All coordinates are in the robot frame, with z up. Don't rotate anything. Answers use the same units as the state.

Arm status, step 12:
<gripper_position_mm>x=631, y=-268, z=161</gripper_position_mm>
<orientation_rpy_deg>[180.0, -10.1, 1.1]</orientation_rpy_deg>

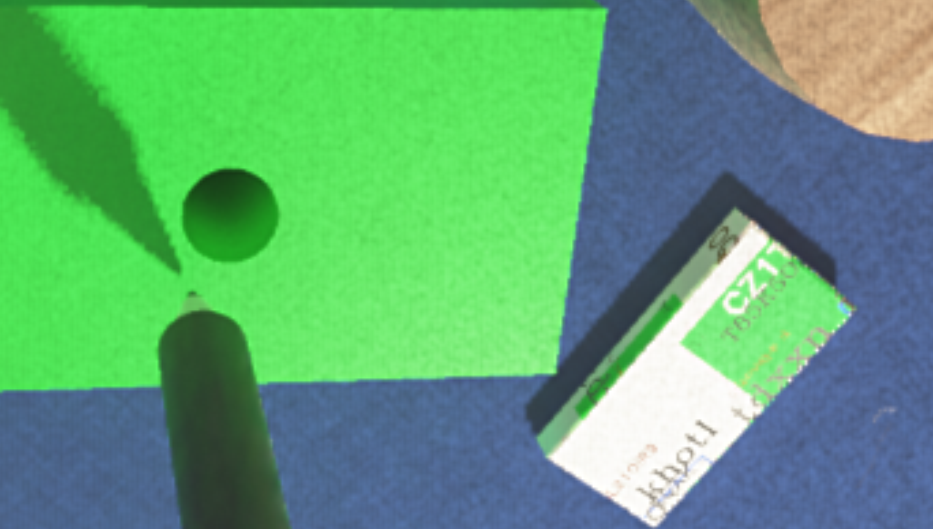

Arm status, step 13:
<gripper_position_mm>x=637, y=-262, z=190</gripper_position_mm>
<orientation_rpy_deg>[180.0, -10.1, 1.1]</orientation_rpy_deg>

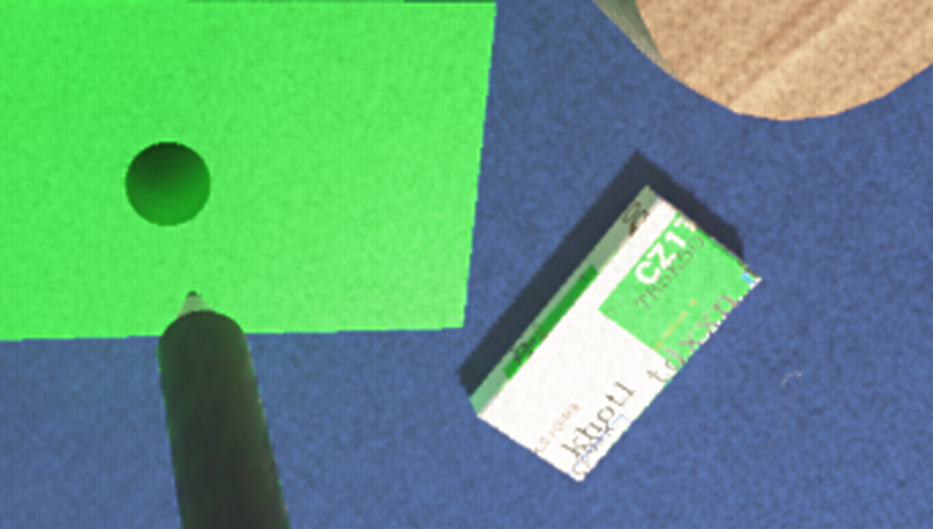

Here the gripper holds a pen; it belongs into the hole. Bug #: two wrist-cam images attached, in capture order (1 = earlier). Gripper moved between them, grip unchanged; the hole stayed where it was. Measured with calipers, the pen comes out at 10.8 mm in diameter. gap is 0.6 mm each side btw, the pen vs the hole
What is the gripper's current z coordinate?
190 mm
